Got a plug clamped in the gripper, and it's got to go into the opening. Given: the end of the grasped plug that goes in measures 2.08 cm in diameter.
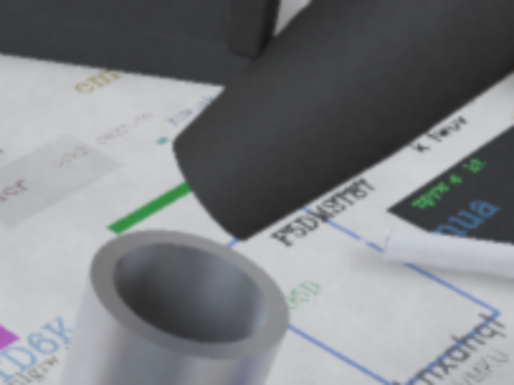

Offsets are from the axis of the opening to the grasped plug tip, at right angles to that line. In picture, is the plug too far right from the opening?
No
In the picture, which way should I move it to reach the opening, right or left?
right
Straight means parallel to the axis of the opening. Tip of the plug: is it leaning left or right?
Left.
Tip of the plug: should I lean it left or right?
Right.
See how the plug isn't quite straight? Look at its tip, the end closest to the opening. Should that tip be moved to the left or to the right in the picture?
Right
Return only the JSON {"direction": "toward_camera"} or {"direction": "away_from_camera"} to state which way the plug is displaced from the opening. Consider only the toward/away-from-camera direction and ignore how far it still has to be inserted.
{"direction": "away_from_camera"}
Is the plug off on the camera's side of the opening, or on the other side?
the other side
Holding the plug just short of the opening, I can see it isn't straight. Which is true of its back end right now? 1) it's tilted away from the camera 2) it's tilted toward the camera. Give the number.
1
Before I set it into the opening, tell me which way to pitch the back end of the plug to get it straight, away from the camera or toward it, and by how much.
Toward the camera by 10°
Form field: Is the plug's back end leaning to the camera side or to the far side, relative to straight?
The back end leans 10° to the far side.
